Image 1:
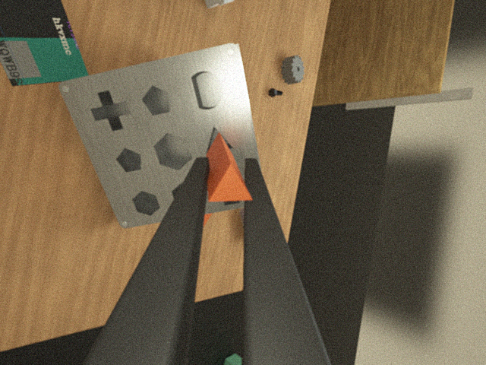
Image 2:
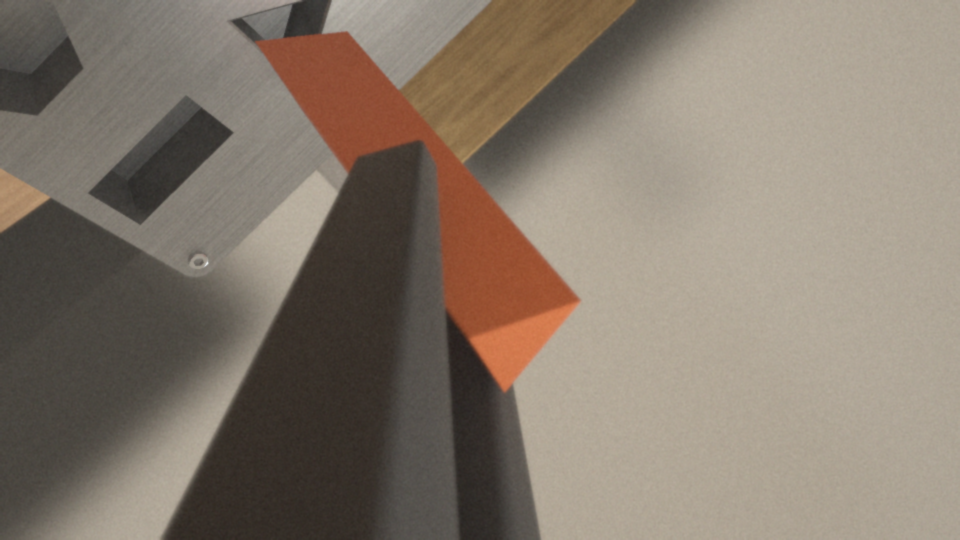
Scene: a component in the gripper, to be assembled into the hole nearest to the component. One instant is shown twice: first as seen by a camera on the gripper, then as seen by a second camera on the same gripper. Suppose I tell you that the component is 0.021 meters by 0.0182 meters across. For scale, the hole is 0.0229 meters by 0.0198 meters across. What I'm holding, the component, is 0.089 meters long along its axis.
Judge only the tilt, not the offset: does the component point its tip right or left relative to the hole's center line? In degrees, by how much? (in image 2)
Left, 5°
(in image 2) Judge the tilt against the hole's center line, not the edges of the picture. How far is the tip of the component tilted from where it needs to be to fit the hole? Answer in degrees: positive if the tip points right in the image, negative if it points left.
-5°
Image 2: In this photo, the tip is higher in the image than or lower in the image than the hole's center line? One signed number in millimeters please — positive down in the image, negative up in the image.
2
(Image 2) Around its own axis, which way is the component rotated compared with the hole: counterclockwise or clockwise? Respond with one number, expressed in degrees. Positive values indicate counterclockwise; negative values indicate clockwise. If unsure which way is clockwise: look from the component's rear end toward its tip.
-13
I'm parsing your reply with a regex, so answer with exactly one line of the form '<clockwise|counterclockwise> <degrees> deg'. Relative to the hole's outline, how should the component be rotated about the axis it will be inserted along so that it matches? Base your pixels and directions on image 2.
counterclockwise 13 deg
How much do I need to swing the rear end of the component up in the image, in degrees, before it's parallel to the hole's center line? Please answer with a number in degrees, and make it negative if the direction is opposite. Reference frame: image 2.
7
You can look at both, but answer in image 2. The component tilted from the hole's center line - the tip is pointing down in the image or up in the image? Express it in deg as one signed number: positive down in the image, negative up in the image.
-7
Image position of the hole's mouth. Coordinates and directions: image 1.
[217, 143]
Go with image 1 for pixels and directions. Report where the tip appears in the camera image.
[219, 147]
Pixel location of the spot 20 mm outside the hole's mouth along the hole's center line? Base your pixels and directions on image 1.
[215, 149]
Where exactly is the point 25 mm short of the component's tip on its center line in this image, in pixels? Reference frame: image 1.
[221, 154]
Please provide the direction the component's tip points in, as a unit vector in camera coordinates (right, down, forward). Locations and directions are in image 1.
[-0.15, -0.35, 0.92]
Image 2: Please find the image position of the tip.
[301, 61]
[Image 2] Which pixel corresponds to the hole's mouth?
[289, 36]
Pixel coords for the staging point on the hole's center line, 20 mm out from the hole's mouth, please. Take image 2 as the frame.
[316, 72]
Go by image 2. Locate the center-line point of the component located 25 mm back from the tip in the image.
[349, 123]
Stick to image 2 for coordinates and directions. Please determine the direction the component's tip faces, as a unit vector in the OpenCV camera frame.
[-0.51, -0.65, 0.56]
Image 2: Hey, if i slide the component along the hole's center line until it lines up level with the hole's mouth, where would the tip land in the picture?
[290, 45]
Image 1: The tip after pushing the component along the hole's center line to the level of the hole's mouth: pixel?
[220, 144]
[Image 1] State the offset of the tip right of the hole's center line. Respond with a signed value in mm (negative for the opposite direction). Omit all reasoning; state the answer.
2
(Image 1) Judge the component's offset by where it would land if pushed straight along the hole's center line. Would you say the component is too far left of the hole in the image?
No
